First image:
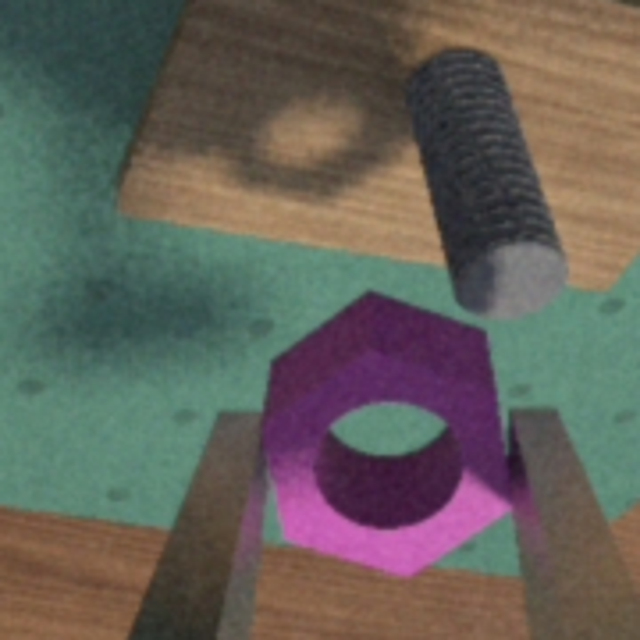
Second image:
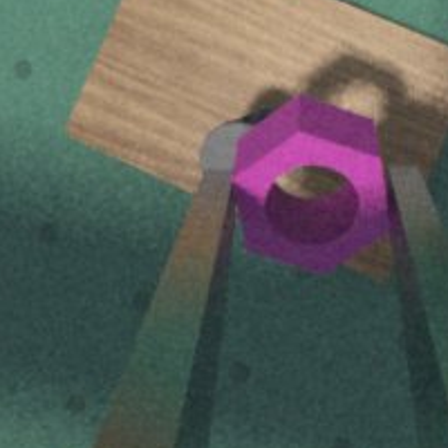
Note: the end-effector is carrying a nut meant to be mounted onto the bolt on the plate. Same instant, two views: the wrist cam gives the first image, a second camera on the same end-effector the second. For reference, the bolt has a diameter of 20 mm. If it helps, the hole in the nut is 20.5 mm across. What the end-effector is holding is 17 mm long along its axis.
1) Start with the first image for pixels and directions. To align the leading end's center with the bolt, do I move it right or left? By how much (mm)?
right, 23 mm

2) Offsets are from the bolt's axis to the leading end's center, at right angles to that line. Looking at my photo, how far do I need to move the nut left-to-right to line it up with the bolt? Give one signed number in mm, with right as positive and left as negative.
+23 mm

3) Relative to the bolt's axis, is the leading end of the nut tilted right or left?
right

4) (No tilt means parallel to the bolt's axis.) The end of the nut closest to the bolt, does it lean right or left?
It leans right.

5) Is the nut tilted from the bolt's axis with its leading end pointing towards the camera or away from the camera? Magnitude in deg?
away, 26°

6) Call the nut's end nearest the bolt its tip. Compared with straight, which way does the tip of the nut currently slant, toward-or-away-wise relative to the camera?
Away from the camera
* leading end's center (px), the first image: [387, 397]
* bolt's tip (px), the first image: [512, 284]
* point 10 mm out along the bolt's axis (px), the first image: [526, 335]
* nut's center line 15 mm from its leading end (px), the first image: [388, 458]
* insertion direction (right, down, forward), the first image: [-0.18, -0.68, 0.72]
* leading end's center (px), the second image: [311, 161]
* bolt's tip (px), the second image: [233, 159]
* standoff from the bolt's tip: 16 mm
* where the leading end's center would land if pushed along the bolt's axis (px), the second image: [320, 152]
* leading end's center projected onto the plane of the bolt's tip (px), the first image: [372, 309]

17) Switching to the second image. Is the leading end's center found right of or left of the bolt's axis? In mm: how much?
right, 23 mm
